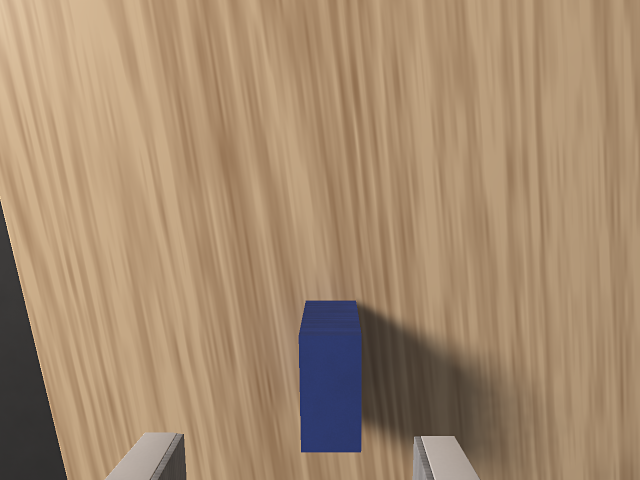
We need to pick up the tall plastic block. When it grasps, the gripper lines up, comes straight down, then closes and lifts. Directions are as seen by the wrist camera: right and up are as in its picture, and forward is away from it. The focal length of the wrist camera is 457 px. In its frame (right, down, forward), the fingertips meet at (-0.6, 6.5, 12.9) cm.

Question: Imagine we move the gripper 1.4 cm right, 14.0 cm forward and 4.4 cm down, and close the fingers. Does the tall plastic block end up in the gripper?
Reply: Yes

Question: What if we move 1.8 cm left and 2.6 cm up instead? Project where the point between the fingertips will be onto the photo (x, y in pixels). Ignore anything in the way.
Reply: (235, 379)

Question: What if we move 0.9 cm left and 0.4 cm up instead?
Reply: (266, 455)

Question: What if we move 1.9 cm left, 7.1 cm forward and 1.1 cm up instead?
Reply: (262, 364)

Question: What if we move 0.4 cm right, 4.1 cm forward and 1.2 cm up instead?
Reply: (314, 381)

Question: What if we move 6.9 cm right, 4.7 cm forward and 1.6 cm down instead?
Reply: (482, 449)

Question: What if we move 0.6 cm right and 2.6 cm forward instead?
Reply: (319, 432)

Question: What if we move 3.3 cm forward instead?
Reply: (303, 424)
